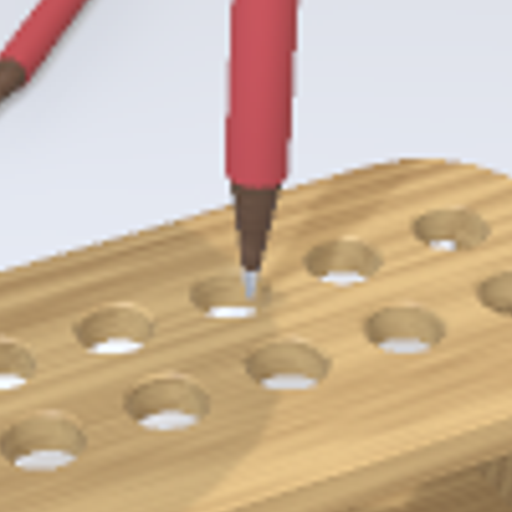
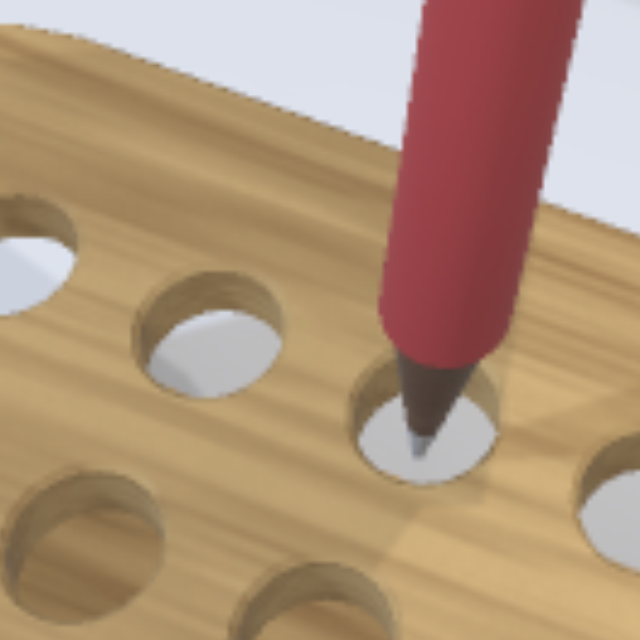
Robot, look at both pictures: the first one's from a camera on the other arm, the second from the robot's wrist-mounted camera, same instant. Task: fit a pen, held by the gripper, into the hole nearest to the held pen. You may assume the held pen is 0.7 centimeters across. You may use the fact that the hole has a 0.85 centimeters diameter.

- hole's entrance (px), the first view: [230, 292]
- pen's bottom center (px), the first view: [249, 297]
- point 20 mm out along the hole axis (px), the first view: [223, 140]
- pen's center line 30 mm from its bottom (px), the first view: [262, 54]
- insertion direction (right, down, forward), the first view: [0.08, 0.92, 0.40]
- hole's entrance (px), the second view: [427, 410]
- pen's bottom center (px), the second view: [418, 453]
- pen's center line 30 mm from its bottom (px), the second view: [475, 149]
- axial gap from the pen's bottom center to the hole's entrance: 1.0 mm
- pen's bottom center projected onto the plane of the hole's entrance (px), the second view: [418, 462]
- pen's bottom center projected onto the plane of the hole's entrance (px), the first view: [250, 305]

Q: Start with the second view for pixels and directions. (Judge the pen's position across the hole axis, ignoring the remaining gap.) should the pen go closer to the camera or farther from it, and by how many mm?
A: farther from the camera, 3.2 mm

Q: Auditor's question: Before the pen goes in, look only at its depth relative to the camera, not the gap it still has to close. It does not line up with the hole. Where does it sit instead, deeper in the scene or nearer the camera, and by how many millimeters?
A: Nearer the camera, 3.2 mm

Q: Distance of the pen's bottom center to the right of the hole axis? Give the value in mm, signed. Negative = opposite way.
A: -0.6

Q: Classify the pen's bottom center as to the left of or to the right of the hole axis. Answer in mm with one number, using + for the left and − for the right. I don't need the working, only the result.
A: +0.6

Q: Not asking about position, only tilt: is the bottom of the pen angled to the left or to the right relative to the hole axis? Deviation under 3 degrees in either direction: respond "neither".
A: left

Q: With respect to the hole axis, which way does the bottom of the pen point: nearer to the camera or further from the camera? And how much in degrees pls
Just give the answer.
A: further, 1 degree

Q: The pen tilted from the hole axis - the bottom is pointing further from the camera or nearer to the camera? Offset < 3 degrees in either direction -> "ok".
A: ok
